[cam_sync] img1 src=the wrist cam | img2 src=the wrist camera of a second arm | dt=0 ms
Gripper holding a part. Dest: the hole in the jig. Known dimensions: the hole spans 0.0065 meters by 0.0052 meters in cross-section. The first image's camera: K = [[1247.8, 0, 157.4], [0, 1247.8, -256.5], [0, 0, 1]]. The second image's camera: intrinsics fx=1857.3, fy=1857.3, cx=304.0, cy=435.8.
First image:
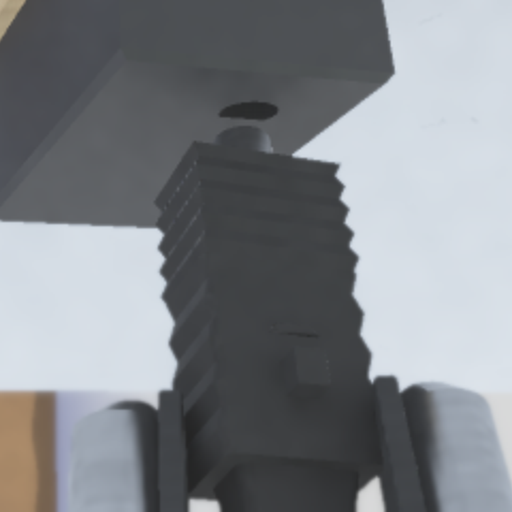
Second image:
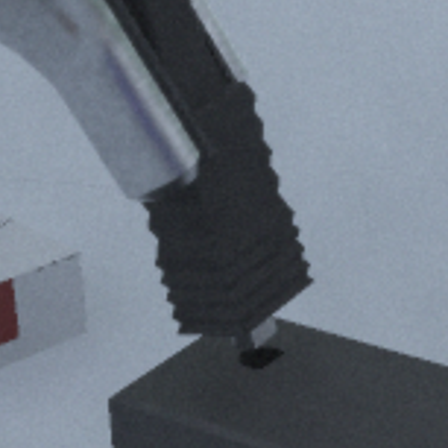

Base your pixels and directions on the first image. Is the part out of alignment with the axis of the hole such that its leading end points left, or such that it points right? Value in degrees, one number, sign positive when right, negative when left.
-2
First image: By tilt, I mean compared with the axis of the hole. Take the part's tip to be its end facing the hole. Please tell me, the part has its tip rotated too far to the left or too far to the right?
Too far to the left.
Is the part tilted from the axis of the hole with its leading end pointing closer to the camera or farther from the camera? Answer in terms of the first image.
Farther
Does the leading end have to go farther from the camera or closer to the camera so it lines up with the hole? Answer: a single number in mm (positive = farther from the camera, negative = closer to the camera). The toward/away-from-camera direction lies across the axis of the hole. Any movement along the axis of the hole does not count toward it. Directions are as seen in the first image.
0.4
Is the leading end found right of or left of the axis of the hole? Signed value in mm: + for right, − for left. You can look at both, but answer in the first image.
-1.1
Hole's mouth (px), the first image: [248, 112]
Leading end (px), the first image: [241, 141]
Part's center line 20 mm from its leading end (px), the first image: [265, 326]
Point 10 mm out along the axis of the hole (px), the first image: [258, 206]
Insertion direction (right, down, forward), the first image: [-0.05, -0.80, 0.59]
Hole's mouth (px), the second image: [261, 357]
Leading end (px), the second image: [256, 340]
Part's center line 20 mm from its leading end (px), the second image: [214, 203]
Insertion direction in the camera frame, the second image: [0.03, 0.86, 0.51]
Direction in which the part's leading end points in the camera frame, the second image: [0.26, 0.86, 0.43]
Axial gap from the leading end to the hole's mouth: 3.3 mm
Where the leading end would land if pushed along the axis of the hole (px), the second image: [257, 361]
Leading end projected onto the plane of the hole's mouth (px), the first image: [238, 112]
